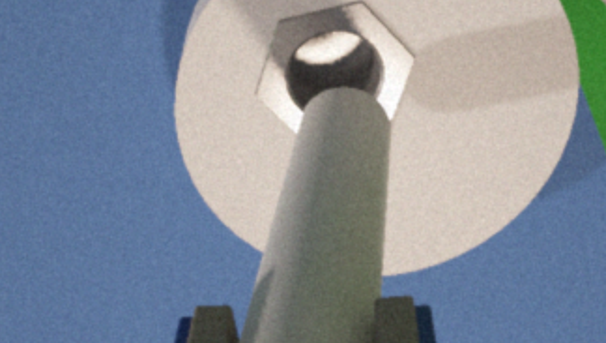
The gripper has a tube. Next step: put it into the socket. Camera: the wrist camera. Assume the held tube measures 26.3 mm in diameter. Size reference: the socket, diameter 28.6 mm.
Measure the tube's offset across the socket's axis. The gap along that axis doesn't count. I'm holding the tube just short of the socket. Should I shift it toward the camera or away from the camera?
I should shift it toward the camera.

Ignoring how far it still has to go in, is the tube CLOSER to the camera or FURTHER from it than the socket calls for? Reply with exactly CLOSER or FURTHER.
FURTHER

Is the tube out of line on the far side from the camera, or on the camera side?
On the far side from the camera, 7 mm.

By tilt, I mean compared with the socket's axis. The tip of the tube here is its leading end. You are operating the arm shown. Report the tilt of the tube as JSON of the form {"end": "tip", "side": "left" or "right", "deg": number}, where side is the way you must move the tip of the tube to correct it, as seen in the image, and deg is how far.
{"end": "tip", "side": "left", "deg": 11}

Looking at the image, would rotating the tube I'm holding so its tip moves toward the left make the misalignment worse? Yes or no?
No
